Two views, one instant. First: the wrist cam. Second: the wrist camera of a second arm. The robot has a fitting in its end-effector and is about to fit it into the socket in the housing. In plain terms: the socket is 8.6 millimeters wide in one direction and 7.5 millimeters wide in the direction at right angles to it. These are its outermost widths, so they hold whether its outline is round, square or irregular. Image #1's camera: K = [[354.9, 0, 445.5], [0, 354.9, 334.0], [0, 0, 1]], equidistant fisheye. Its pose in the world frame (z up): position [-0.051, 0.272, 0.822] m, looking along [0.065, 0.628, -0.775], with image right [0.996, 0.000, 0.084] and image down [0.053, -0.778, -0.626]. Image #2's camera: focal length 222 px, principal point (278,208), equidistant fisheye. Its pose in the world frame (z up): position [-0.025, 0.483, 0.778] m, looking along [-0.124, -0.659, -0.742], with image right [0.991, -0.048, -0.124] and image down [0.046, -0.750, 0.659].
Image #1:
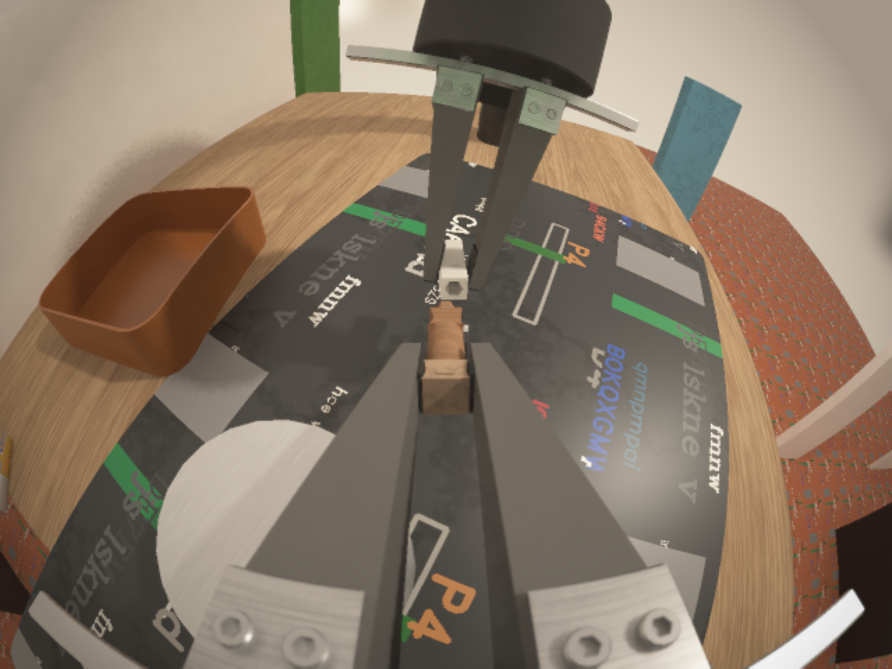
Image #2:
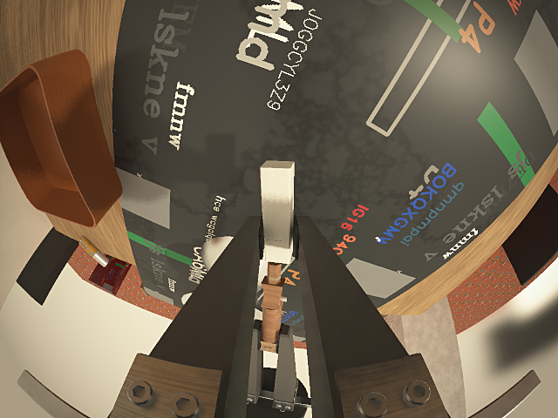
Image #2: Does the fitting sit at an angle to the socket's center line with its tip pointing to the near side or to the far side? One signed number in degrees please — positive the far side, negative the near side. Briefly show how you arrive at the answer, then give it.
Tip at (274,262)
50 mm back along its center line: (271,326)
If it were straight, that would be at (276,314)
The difference has a component of 12.8 px to the near side
At about 1.15 px/mm, that's 12.8 / 1.15 = 11.1 mm
Its rear end leans asin(11.1 / 50) = 13° that way, so its tip points to the far side
So: 13
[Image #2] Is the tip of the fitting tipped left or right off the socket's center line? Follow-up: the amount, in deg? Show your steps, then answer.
Tip at (274,262)
50 mm back along its center line: (271,326)
If it were straight, that would be at (276,314)
The difference has a component of 5.4 px left
At about 1.45 px/mm, that's 5.4 / 1.45 = 3.7 mm
Its rear end leans asin(3.7 / 50) = 4° that way, so its tip points right
So: right, 4°
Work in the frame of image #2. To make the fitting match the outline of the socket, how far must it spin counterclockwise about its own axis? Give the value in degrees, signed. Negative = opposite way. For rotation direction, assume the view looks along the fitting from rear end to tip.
-1
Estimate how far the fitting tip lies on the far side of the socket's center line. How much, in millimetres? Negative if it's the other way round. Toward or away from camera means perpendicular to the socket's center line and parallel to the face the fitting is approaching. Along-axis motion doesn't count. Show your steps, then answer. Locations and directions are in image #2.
Image #2: tip at (274,262), socket at (279,255)
Image #1: tip at (445,308), socket at (453,288)
Let g be the gap along the axis, d the offset away from image #2's camera, and s the offset to the right in image #2
s ≈ -2.7 mm
In image #2 it looks 4.0 mm out along the axis: 0.78 g - 0.63 d - 0.01 s = 4.0
In image #1 it looks 8.4 mm out along the axis: 0.49 g + 0.83 d + 0.28 s = 8.4
Solving: g = 9.5 mm, d = 5.4 mm
So: 5.4
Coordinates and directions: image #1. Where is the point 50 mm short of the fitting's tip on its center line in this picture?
(445,360)
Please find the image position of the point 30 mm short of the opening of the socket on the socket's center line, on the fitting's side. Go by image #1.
(456,326)
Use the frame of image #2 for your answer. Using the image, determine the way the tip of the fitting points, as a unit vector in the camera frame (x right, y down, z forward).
[0.05, -0.97, -0.24]
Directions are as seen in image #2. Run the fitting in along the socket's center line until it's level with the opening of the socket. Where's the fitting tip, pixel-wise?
(274,249)
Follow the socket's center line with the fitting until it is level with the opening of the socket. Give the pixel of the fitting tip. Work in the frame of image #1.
(445,297)
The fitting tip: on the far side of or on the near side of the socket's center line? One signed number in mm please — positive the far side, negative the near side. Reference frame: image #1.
4.4
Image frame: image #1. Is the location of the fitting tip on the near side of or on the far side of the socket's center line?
far side
